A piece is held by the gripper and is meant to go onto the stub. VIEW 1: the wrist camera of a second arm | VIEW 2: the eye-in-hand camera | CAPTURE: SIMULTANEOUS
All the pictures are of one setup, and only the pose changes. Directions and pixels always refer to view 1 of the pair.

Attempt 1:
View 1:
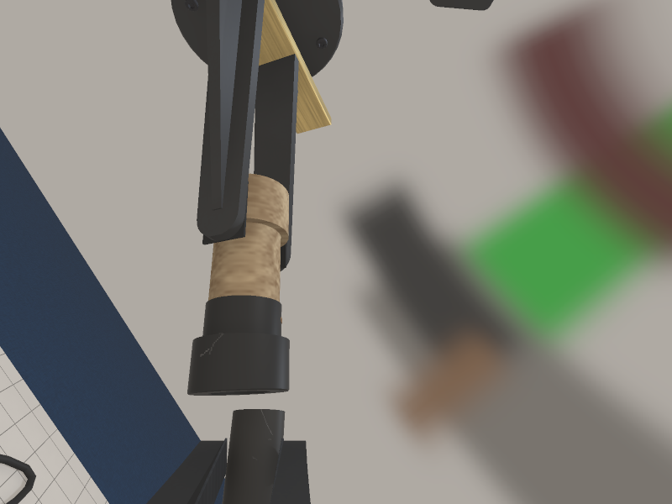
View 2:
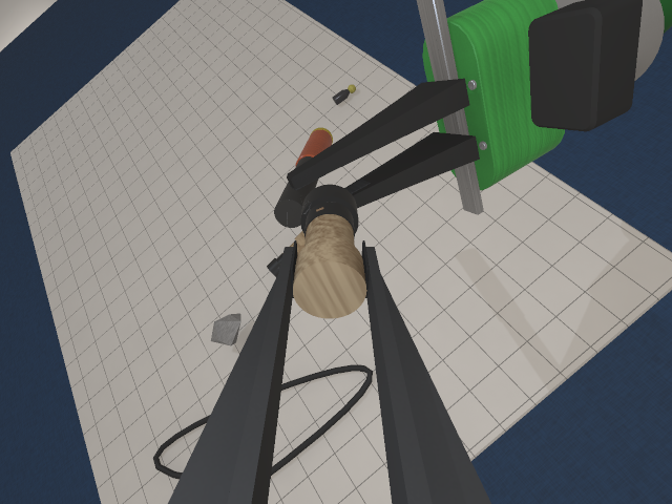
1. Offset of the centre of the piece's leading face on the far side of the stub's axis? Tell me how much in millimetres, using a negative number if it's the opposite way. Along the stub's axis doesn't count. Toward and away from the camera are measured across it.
-20

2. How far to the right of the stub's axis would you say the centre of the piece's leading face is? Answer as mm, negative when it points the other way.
-6

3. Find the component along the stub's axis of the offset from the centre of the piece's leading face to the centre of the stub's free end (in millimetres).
3

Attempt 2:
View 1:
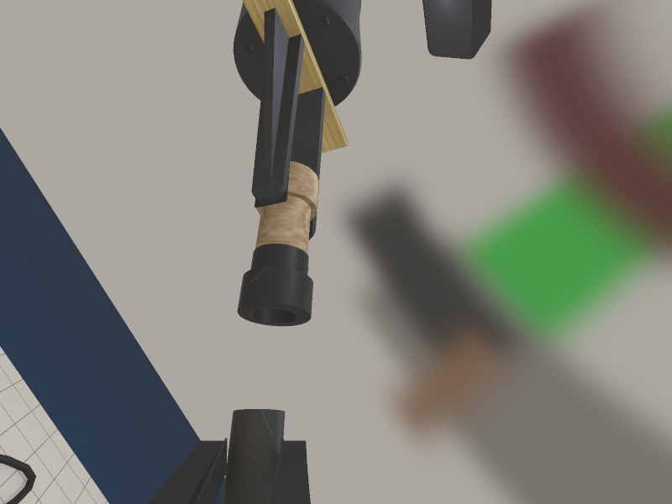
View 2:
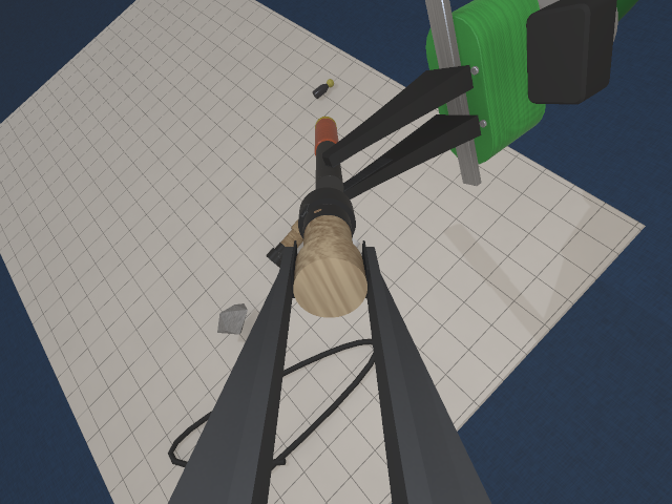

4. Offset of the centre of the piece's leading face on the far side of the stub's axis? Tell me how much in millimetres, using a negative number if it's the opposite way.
+1

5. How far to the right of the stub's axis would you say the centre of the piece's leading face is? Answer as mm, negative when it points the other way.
+3

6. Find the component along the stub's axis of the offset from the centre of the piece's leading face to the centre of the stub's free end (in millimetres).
32

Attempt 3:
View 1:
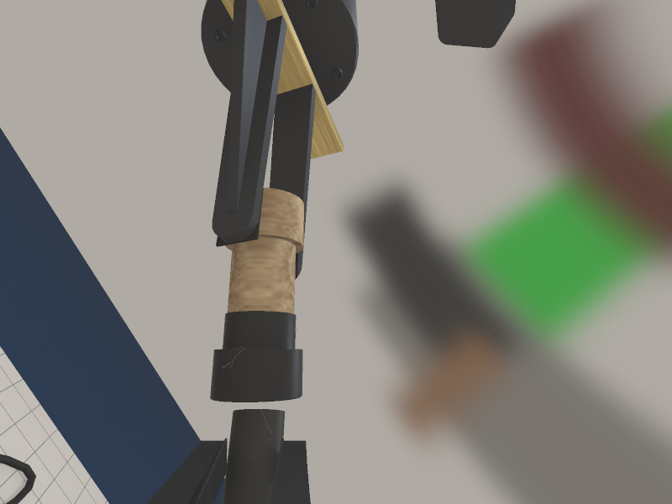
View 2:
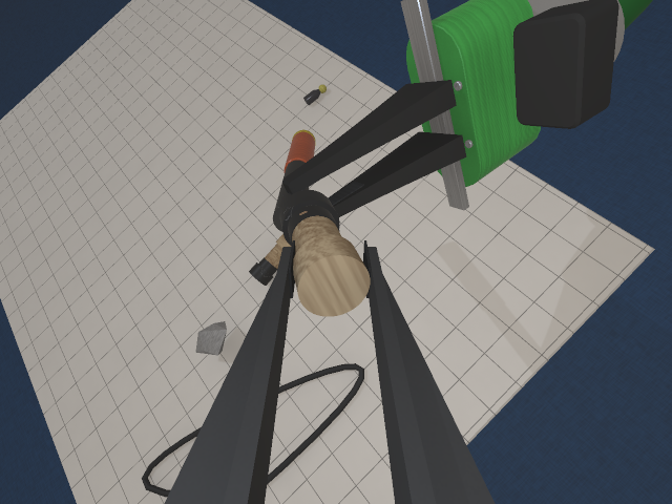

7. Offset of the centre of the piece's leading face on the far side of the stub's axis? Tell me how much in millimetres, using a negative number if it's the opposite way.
-10

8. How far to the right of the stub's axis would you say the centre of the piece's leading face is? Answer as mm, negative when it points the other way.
-1

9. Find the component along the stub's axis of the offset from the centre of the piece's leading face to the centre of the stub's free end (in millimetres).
3

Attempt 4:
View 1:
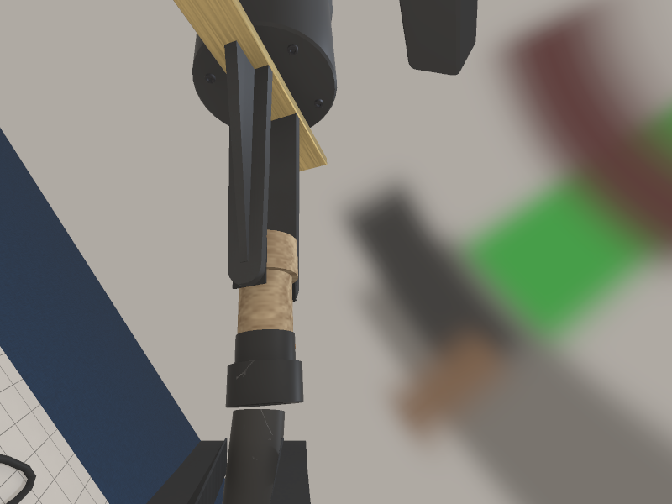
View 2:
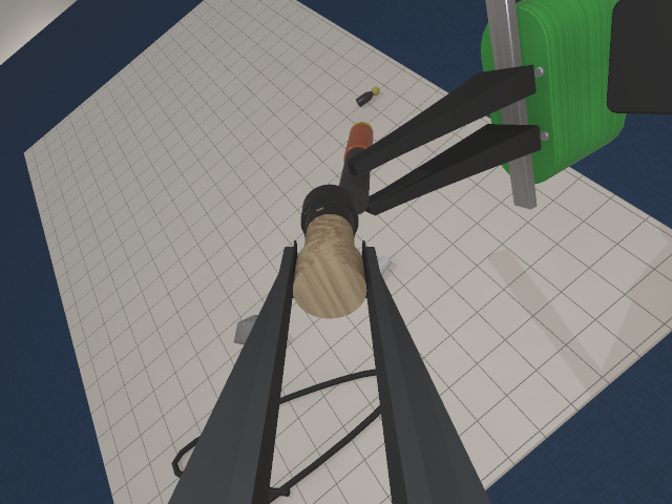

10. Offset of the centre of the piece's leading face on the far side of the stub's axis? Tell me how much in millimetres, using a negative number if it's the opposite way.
+11

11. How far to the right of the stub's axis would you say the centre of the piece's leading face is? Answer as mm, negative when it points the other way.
+2

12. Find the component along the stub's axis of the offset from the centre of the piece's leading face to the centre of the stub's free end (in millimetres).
3

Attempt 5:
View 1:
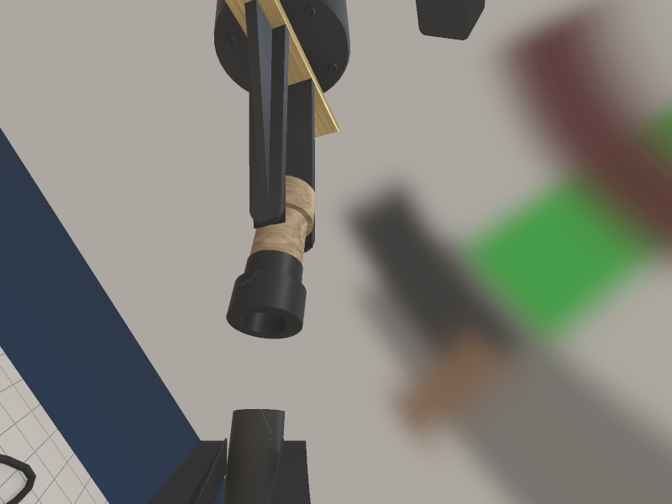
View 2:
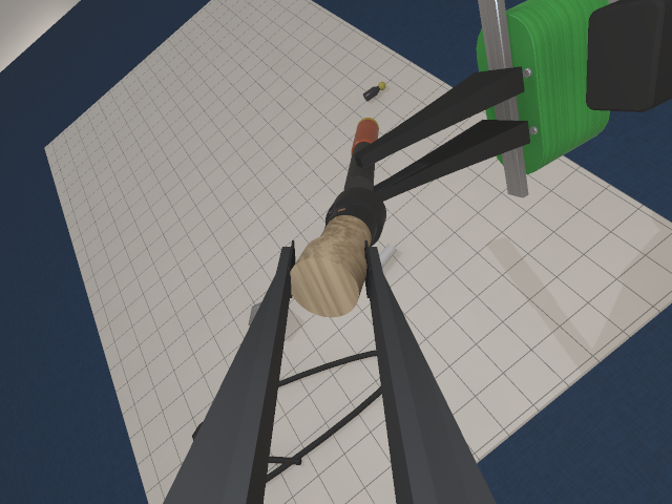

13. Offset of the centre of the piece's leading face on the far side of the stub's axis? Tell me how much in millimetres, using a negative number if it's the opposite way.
-2

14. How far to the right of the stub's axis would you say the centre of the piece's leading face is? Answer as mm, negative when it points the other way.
-1

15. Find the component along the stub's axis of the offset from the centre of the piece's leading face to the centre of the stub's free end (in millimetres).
28
